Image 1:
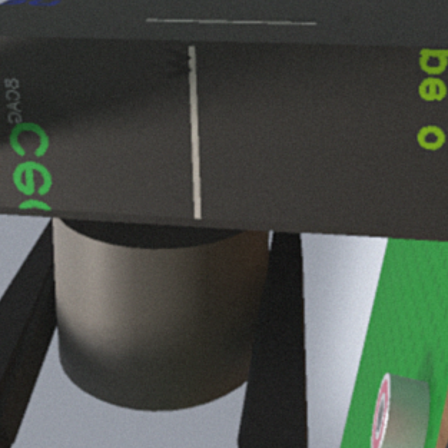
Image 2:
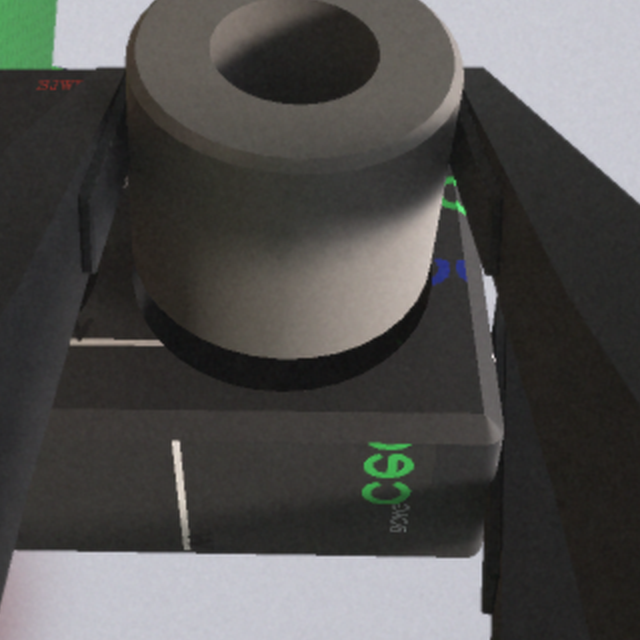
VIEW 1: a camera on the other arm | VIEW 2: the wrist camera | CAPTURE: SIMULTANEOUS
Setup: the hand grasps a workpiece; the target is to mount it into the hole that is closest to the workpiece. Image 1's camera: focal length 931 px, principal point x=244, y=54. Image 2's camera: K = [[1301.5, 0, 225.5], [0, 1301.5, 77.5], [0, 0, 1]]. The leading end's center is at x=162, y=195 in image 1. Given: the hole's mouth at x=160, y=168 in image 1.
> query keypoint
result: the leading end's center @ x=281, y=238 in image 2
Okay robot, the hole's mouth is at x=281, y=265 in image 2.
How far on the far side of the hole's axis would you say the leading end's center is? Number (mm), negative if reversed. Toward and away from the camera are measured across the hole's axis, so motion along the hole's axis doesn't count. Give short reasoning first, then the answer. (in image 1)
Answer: Image 1: leading end at x=162, y=195, hole at x=160, y=168
Image 2: leading end at x=281, y=238, hole at x=281, y=265
Let g be the gap along the axis, d the offset away from image 1's camera, and s the offset to the right in image 1
s ≈ 0.1 mm
In image 1 it looks 4.2 mm out along the axis: 0.93 g - 0.37 d = 4.2
In image 2 it looks 3.0 mm out along the axis: 0.64 g + 0.74 d + 0.22 s = 3.0
Solving: g = 4.6 mm, d = 0.1 mm
=> +0.1
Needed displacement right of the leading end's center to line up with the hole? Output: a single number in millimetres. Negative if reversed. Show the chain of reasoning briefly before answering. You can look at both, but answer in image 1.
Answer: Leading end at x=162, y=195, hole at x=160, y=168
Gap along the axis ≈ 4.5 mm
Pushed straight in, it lands at x=161, y=168
Its miss has a component of 0.5 px right
Scale that way ≈ 6.65 px/mm
Offset = 0.5 / 6.65 = 0.1 mm
=> -0.1
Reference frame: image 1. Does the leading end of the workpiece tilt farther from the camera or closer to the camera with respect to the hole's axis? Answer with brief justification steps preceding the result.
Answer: Leading end at x=162, y=195
20 mm back along its center line: x=162, y=310
If it were straight, that would be at x=168, y=313
The difference has a component of 3.2 px farther from the camera
At about 3.27 px/mm, that's 3.2 / 3.27 = 1.0 mm
Its tail end leans asin(1.0 / 20) = 3° that way, so its leading end points closer to the camera
=> closer
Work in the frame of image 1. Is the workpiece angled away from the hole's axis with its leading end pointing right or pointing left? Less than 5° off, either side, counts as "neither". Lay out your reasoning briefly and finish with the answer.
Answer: Leading end at x=162, y=195
20 mm back along its center line: x=162, y=310
If it were straight, that would be at x=168, y=313
The difference has a component of 5.2 px left
At about 6.35 px/mm, that's 5.2 / 6.35 = 0.8 mm
Its tail end leans asin(0.8 / 20) = 2° that way, so its leading end points right
=> neither
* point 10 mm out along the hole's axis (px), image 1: x=163, y=229
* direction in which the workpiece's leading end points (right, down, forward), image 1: [0.03, -0.95, -0.30]
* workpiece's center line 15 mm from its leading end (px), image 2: x=288, y=138
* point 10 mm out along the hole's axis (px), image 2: x=281, y=205
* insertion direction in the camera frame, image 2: [0.03, 0.74, 0.67]
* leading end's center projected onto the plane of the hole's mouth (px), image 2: x=281, y=264
